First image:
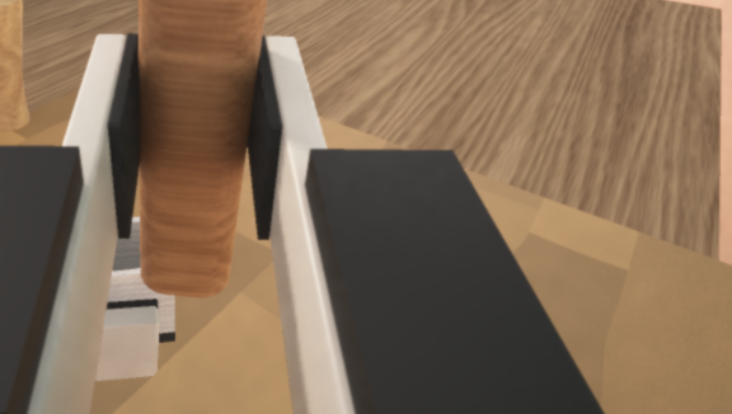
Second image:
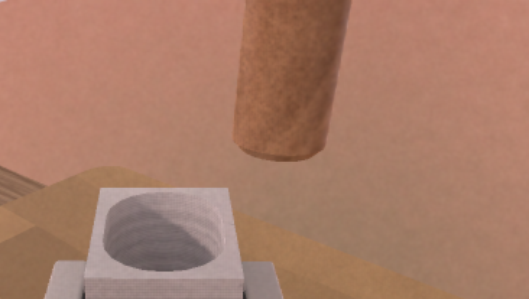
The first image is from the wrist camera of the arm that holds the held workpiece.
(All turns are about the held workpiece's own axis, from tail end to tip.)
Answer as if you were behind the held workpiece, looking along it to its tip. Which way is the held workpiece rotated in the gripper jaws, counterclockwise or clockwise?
Clockwise

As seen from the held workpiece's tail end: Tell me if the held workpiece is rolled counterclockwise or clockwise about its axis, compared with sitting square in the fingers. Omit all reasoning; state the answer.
Clockwise
